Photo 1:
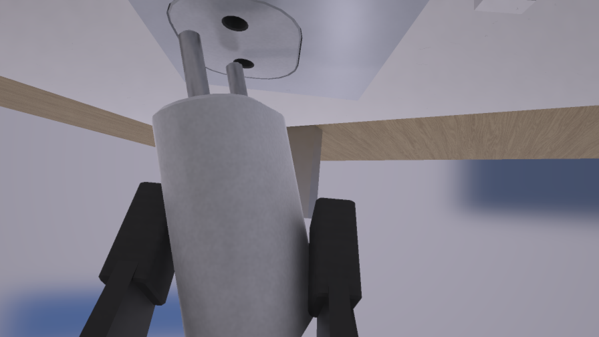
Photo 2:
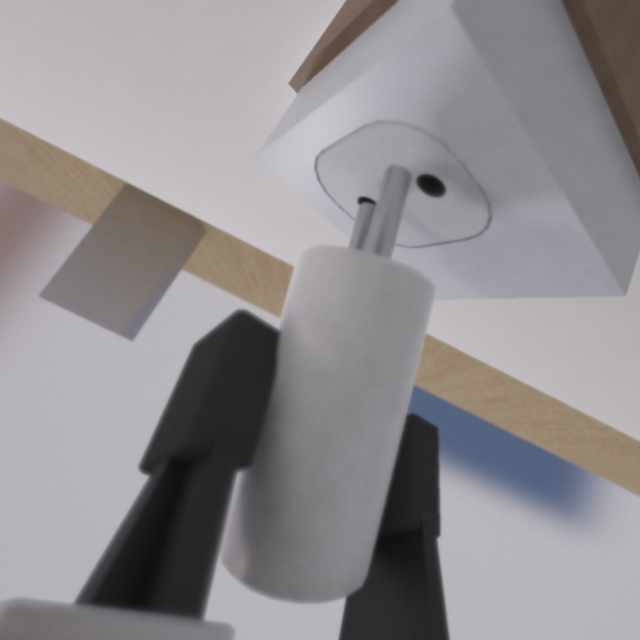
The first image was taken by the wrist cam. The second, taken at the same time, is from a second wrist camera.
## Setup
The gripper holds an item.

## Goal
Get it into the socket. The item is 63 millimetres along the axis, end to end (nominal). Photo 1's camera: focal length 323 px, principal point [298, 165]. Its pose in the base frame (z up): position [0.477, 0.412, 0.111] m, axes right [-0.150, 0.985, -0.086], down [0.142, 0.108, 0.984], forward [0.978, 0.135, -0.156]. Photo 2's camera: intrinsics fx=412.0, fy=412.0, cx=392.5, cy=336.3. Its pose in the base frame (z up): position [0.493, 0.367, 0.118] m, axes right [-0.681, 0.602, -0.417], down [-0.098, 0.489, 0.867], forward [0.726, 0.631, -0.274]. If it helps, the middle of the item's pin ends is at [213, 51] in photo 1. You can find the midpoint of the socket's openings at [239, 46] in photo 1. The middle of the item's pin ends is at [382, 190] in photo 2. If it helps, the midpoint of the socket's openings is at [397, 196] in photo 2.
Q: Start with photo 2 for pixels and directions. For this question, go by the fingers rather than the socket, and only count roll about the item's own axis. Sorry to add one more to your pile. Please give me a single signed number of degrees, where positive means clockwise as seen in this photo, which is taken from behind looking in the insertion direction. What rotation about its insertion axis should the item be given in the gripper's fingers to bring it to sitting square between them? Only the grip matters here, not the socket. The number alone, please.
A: 20.1
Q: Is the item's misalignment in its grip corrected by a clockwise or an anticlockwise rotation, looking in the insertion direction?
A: Clockwise
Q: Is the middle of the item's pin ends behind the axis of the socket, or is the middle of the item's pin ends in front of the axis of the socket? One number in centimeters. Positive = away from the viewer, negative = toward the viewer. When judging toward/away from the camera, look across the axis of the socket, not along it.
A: -0.57
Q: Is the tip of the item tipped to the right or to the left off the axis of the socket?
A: Left
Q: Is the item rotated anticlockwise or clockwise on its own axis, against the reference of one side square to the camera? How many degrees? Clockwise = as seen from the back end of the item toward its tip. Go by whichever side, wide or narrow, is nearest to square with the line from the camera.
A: Clockwise, 10.3 deg
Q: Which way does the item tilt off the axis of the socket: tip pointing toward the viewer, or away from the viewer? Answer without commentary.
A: Toward
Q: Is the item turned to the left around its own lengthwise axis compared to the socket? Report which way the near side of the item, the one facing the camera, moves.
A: Yes
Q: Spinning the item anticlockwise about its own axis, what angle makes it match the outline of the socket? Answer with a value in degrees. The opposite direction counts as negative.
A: -21.6
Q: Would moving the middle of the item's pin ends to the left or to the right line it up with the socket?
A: Right
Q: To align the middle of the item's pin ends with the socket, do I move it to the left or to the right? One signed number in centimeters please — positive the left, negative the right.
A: -0.29
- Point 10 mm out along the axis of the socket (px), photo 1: [235, 84]
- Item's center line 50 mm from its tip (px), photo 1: [251, 266]
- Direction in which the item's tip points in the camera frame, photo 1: [-0.19, -0.98, 0.10]
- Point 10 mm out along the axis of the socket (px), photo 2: [375, 237]
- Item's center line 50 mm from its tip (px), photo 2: [311, 464]
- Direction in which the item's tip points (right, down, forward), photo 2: [0.24, -0.97, 0.07]
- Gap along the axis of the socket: 0.41 cm
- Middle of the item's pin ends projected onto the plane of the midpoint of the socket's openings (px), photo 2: [392, 173]
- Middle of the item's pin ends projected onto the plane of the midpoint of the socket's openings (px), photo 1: [216, 35]
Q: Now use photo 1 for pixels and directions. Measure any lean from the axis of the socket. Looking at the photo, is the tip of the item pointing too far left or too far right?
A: It's pointing too far left.
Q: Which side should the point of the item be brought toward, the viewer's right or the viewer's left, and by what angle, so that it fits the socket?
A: The viewer's right, 16.3°
